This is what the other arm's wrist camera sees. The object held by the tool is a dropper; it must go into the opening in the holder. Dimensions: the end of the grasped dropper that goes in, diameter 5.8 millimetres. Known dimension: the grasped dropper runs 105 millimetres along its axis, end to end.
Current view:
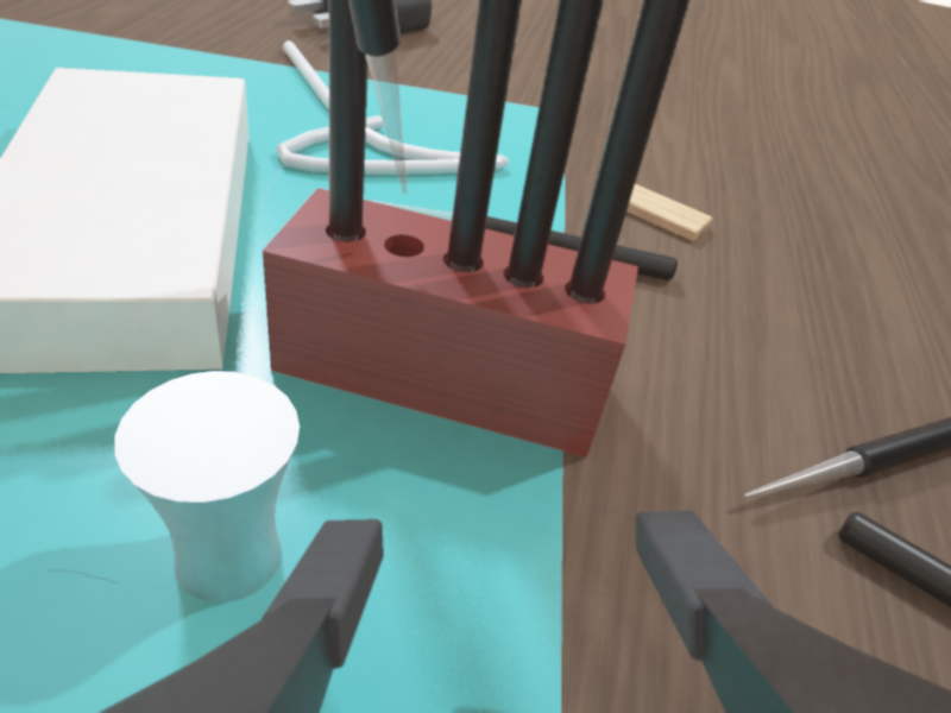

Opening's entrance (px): [404, 245]
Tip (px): [405, 192]
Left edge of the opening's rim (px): [383, 243]
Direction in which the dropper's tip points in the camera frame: [0.05, 0.57, 0.82]
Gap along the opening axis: 14.5 mm
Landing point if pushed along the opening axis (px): [401, 246]
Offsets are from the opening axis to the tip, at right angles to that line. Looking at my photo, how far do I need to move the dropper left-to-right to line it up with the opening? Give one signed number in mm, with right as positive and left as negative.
+0.7 mm
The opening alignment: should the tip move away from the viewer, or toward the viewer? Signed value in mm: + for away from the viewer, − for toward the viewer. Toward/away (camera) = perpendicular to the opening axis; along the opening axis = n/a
0.6
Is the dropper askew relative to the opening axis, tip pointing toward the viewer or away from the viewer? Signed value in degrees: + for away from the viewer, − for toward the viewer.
14
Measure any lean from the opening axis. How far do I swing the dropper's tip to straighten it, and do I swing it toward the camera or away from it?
14°, toward the camera
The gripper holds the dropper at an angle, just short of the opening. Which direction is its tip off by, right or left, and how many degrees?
Right, 11 degrees
